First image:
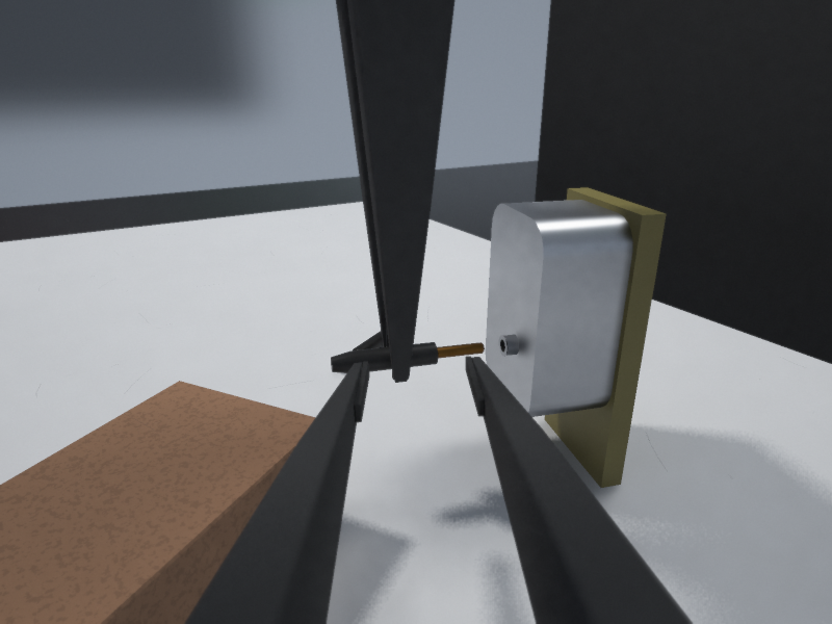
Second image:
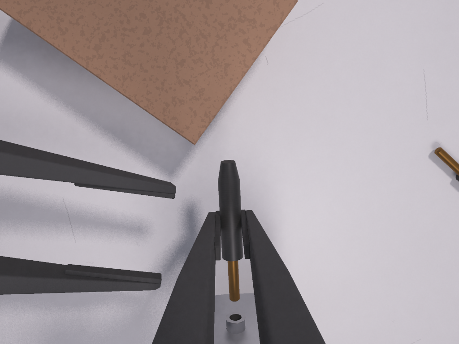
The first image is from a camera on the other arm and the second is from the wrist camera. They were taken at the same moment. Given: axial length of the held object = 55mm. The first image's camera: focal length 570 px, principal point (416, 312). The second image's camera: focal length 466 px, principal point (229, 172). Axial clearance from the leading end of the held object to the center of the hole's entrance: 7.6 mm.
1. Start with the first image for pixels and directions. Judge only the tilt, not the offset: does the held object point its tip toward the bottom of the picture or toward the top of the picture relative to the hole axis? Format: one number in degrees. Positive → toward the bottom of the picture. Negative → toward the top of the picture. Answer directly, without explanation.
-0.2
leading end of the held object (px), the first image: (483, 347)
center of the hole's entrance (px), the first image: (502, 345)
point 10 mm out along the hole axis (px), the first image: (476, 348)
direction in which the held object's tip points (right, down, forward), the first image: [0.97, -0.09, 0.23]
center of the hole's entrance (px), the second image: (235, 317)
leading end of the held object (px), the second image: (234, 299)
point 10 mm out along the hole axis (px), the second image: (234, 294)
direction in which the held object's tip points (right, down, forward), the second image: [0.05, 0.97, 0.26]
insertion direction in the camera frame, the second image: [0.04, 0.97, 0.26]
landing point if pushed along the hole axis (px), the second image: (235, 317)
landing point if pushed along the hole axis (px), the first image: (502, 345)
